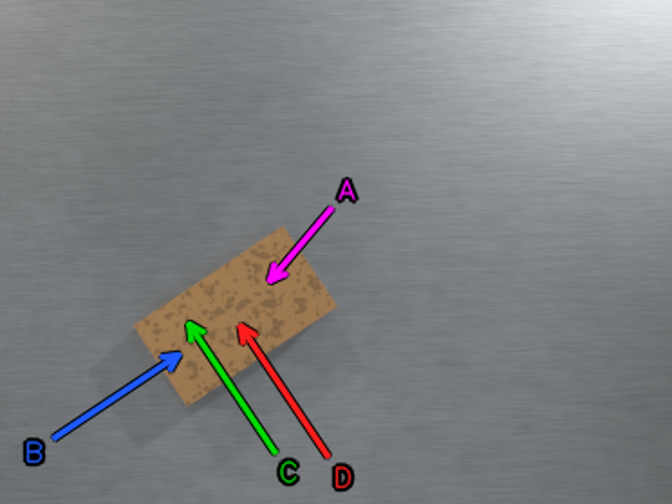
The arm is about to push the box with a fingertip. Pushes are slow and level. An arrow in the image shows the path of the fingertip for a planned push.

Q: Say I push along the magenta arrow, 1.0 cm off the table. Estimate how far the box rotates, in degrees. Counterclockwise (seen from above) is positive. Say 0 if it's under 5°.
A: 0
